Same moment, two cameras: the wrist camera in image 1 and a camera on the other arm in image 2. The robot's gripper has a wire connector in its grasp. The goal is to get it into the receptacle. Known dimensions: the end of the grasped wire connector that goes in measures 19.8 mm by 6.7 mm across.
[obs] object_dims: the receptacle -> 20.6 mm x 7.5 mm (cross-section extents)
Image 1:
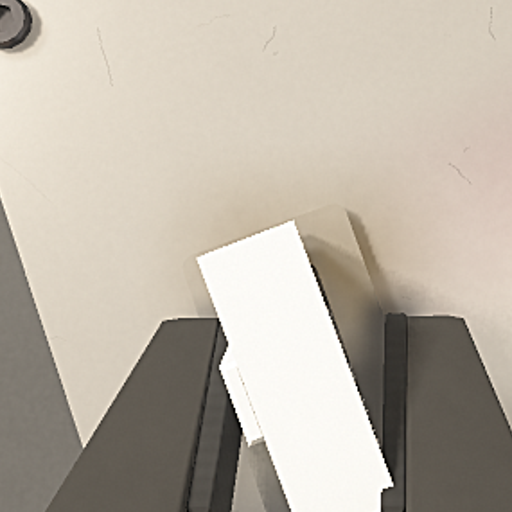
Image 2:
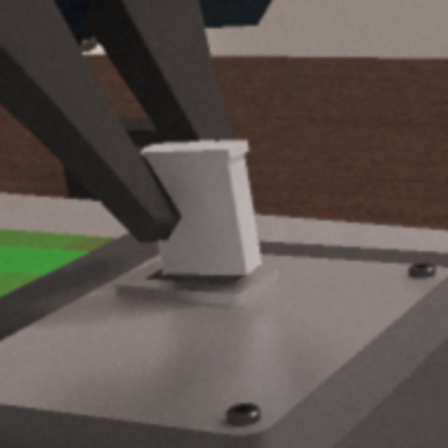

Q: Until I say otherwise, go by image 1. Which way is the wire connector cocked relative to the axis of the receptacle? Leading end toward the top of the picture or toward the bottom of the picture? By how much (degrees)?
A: up, 3°
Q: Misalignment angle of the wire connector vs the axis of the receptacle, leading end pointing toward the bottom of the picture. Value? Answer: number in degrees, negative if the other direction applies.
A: -3
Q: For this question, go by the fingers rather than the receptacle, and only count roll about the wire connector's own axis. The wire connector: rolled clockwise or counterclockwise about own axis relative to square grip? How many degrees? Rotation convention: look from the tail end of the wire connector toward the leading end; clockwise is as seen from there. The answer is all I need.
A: counterclockwise, 20°
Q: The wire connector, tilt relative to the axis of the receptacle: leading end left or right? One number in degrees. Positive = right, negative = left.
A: -1
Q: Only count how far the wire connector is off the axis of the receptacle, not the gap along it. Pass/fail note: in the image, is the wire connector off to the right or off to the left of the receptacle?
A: Off to the left
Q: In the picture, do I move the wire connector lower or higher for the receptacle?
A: Move it lower in the picture.
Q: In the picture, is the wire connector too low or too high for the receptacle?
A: It's too high in the picture.
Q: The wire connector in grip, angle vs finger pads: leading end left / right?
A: left
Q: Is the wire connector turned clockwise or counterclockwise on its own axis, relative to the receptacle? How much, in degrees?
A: counterclockwise, 1°
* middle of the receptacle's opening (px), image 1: (313, 376)
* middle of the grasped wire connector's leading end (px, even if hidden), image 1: (297, 334)
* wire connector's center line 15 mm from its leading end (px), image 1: (298, 359)
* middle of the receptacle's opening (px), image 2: (195, 276)
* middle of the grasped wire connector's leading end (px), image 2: (212, 269)
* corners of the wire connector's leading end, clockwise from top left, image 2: (162, 274), (179, 264), (263, 264), (246, 275)
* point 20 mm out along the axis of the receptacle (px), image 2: (181, 179)
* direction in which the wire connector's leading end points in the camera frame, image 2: [0.12, 0.92, 0.38]
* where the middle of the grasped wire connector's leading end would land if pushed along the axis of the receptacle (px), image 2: (213, 277)
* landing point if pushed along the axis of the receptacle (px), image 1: (297, 332)
